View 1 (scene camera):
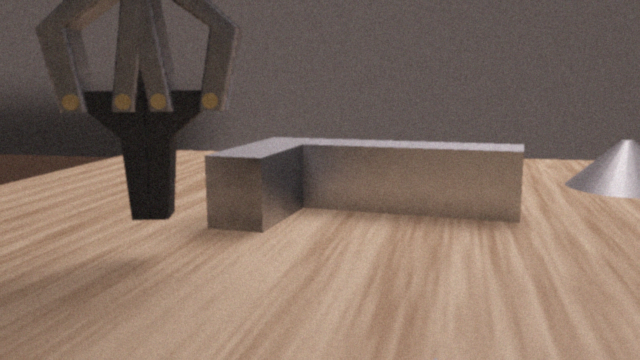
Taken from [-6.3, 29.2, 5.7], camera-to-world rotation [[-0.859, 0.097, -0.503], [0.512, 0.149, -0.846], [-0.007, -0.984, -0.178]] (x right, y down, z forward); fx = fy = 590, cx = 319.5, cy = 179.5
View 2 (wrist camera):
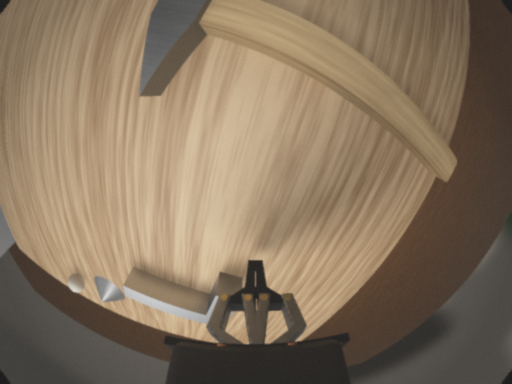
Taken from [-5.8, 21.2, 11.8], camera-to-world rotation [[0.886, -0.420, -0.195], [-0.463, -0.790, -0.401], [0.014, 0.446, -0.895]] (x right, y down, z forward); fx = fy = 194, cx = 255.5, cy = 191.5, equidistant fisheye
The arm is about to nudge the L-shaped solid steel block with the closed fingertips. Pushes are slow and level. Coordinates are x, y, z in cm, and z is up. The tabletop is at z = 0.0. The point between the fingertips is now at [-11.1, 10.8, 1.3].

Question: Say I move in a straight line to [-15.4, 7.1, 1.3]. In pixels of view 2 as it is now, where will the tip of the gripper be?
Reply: [233, 299]

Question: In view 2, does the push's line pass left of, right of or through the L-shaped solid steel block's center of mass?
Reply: Right of it

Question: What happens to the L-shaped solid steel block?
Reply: It slides, and turns clockwise by about 15° (seen from above).

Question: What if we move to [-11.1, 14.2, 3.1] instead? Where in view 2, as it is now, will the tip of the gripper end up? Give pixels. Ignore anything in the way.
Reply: [230, 253]
